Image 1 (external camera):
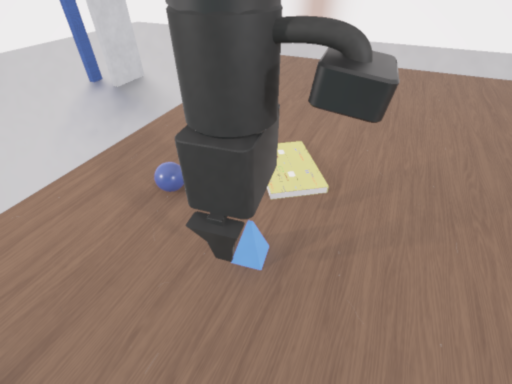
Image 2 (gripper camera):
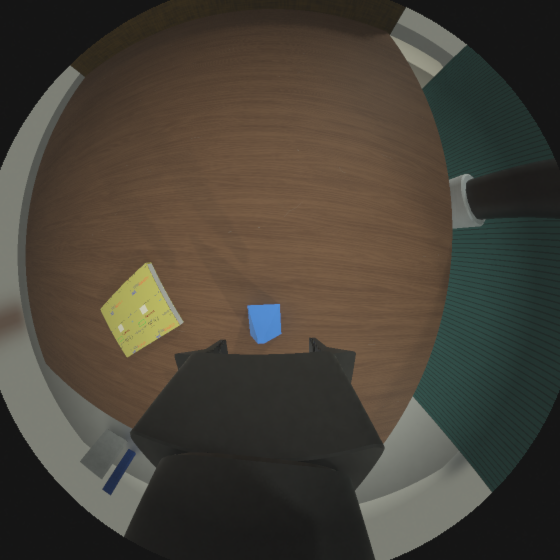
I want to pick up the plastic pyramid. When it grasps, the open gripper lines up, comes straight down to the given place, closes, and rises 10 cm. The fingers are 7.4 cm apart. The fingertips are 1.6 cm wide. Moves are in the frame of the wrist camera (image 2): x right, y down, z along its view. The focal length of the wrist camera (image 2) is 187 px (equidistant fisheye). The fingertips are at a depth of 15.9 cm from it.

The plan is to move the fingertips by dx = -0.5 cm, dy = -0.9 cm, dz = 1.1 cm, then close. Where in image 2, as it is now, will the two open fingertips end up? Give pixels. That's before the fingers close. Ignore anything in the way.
(225, 334) and (302, 332)

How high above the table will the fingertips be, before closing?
3.3 cm

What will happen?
It's held firmly, and lifts cleanly.
